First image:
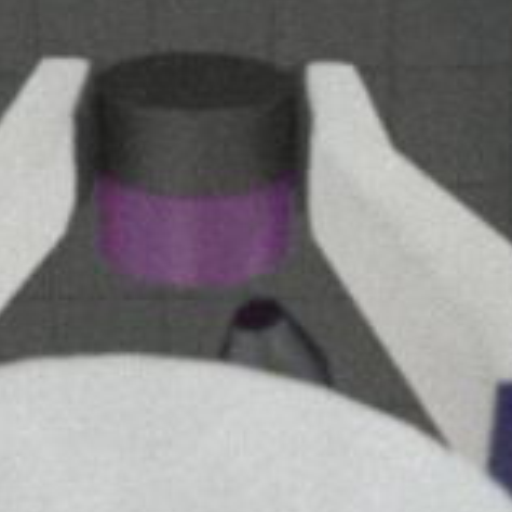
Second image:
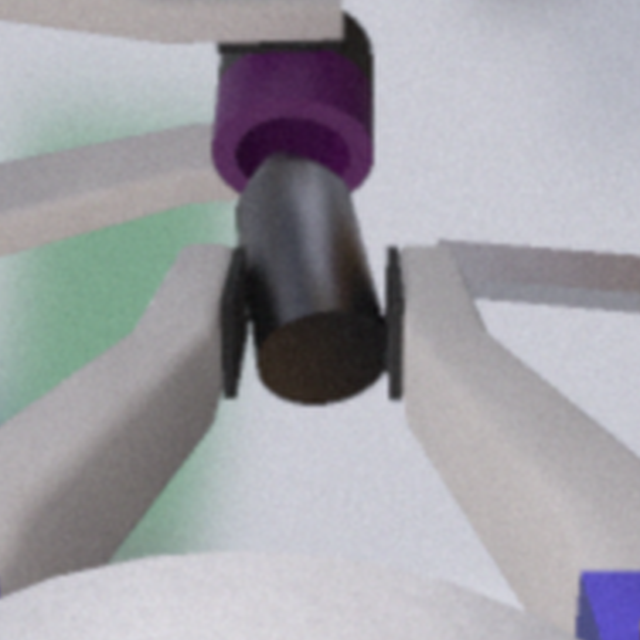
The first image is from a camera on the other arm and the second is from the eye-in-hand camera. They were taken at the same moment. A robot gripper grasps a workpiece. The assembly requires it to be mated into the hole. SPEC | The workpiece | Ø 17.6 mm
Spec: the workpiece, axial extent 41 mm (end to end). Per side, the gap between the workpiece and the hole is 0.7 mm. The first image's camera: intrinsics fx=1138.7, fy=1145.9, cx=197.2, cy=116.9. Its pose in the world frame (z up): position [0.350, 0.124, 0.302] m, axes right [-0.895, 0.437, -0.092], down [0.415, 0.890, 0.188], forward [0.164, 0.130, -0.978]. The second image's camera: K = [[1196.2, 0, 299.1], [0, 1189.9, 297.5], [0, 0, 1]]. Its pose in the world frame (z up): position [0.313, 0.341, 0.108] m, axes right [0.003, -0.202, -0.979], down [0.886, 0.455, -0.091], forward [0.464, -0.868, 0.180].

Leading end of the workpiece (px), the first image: (258, 314)
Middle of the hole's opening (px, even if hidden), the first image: (193, 241)
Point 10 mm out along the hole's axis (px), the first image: (193, 303)
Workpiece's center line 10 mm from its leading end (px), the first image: (269, 367)
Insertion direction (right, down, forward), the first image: [0.01, -0.94, -0.34]
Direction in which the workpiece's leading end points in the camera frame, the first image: [-0.19, -0.86, -0.48]
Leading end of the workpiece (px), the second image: (285, 170)
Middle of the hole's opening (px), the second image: (292, 157)
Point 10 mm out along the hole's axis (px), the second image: (291, 203)
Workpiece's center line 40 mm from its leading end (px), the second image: (323, 356)
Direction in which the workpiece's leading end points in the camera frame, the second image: [-0.13, -0.68, 0.72]
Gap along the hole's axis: 11.3 mm
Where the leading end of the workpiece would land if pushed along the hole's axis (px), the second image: (287, 117)
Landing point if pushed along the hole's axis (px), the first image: (260, 244)
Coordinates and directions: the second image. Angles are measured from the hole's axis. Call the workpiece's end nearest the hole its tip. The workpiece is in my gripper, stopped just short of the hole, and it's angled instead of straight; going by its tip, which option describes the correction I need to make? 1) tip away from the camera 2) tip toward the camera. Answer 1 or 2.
2
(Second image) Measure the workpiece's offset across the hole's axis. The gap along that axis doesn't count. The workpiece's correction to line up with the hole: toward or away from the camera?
Away
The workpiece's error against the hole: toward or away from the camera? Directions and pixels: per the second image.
Toward
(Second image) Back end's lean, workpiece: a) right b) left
a
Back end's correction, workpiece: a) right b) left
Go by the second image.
b
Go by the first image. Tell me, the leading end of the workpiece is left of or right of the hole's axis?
Right
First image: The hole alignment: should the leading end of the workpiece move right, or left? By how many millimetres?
Left, 9.5 mm
